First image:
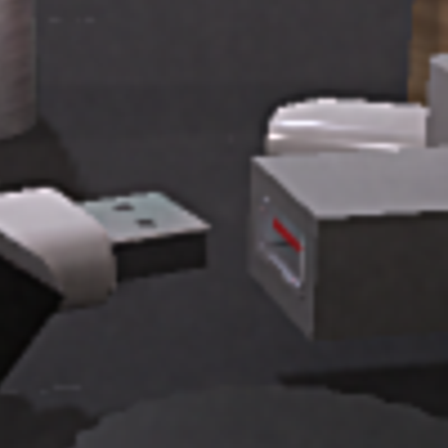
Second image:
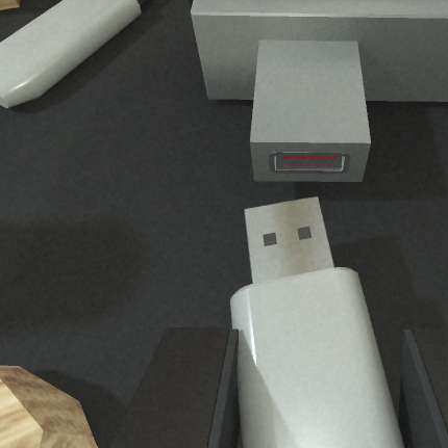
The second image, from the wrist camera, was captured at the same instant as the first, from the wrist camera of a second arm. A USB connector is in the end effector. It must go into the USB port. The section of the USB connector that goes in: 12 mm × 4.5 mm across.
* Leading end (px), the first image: (183, 228)
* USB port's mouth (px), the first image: (280, 245)
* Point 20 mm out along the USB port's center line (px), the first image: (90, 258)
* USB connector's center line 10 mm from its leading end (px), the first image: (96, 242)
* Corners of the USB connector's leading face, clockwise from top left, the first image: (158, 191), (211, 225), (210, 267), (158, 231)
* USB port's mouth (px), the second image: (309, 163)
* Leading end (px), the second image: (281, 207)
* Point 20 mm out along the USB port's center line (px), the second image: (311, 280)
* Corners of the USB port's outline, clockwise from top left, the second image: (274, 155), (345, 156), (342, 170), (275, 170)
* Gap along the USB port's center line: 9 mm
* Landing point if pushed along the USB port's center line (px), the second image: (282, 160)
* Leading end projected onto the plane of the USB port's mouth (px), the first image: (266, 223)
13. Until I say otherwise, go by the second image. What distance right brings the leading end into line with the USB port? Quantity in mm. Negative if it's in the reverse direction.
+5
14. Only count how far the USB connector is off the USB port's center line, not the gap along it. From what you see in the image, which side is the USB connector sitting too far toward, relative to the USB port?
The left
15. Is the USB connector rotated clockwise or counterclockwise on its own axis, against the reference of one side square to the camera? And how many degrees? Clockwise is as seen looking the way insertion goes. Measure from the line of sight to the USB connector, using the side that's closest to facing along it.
Clockwise, 4°
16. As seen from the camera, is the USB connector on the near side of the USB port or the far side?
near
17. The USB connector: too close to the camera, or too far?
Too close
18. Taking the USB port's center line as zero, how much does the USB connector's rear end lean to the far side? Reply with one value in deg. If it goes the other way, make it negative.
+1
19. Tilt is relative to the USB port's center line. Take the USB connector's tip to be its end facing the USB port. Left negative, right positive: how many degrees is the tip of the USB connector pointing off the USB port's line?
-11°
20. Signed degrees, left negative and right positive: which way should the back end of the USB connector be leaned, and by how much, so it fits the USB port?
-11°
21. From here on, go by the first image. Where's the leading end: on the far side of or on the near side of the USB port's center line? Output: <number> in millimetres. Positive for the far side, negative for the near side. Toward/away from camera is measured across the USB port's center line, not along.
+4
